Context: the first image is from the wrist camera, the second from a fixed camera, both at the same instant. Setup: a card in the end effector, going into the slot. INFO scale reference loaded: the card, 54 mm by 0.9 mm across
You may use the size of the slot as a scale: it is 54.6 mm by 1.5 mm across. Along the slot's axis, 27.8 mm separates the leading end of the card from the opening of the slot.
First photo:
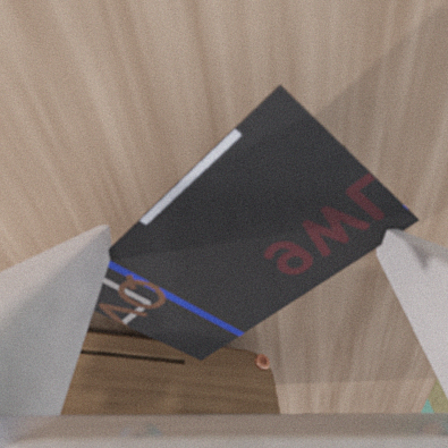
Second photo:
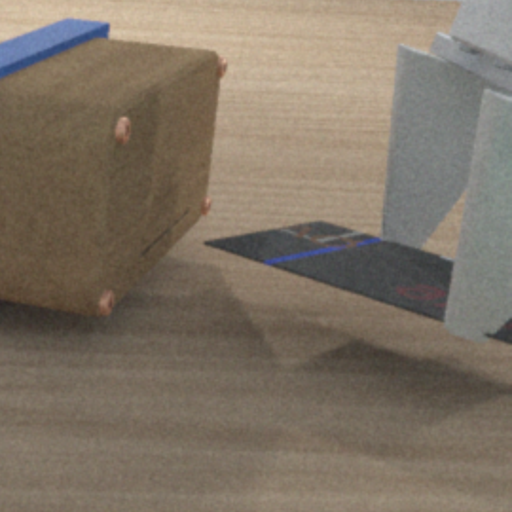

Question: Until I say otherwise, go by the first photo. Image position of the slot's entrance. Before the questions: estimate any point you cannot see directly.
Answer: (114, 354)
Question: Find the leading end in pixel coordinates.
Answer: (137, 330)
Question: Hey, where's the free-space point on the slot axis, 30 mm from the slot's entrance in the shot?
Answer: (128, 307)
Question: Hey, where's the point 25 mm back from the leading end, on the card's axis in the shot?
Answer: (187, 291)
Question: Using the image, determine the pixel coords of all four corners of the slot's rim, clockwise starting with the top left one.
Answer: (39, 344), (182, 359), (182, 363), (38, 348)
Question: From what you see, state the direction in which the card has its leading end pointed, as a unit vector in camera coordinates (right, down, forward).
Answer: [-0.68, 0.63, 0.38]
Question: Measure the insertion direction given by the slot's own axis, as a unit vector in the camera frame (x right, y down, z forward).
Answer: [-0.32, 0.79, 0.53]
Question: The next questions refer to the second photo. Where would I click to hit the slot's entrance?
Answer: (166, 233)
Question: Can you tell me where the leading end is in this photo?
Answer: (263, 231)
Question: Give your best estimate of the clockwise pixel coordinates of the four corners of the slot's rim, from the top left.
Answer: (141, 254), (189, 209), (188, 214), (140, 259)
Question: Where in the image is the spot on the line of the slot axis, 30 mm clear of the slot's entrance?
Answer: (272, 250)
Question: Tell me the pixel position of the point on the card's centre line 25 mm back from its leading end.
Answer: (342, 256)
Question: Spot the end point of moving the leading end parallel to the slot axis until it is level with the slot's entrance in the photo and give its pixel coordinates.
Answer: (164, 216)
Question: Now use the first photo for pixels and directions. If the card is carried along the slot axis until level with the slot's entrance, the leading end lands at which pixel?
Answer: (122, 371)
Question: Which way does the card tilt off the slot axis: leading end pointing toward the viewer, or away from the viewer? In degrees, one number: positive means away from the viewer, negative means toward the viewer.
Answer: -5
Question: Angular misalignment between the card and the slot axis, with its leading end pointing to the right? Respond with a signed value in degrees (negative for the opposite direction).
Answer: -24
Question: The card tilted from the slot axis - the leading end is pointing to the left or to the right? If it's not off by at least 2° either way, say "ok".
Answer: Left
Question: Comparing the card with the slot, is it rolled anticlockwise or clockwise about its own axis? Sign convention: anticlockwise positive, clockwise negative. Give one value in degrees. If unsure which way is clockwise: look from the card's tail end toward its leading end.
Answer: -3
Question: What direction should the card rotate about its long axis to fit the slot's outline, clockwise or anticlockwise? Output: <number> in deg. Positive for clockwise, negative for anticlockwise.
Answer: -3
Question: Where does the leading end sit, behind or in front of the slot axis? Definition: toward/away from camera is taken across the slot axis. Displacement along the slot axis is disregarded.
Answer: In front
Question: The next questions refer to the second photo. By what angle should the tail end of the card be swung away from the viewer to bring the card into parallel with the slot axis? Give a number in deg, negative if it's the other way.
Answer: 24
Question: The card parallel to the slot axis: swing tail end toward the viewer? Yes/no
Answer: No
